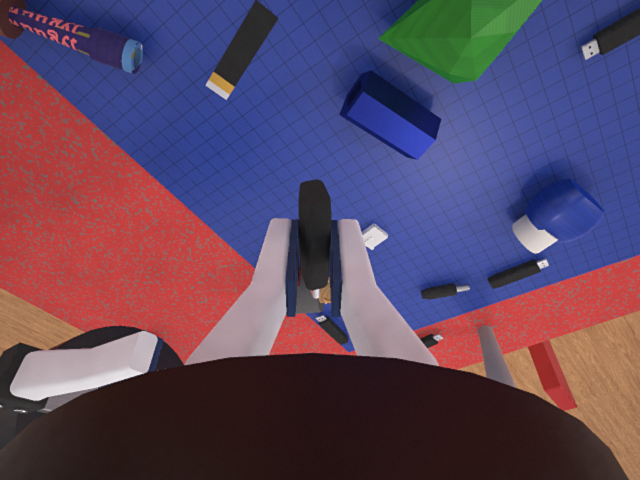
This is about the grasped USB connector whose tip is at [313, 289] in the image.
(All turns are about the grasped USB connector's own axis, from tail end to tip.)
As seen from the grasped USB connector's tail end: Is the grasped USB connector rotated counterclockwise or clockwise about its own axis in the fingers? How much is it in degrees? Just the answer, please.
Counterclockwise, 17°
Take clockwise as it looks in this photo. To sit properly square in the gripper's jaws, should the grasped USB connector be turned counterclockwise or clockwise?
Clockwise
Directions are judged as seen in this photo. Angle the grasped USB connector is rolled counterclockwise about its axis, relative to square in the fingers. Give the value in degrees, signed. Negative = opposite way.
17
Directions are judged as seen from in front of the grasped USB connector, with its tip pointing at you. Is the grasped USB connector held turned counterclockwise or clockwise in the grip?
Clockwise
